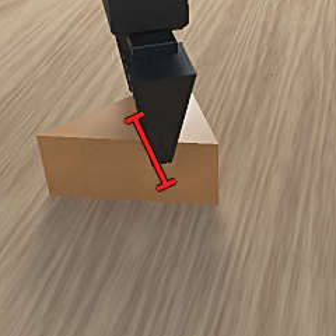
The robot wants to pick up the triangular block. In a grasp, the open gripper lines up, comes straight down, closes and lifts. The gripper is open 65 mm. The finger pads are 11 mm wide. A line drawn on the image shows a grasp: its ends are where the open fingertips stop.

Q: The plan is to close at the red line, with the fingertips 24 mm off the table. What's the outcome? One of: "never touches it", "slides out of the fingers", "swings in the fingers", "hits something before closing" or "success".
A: success
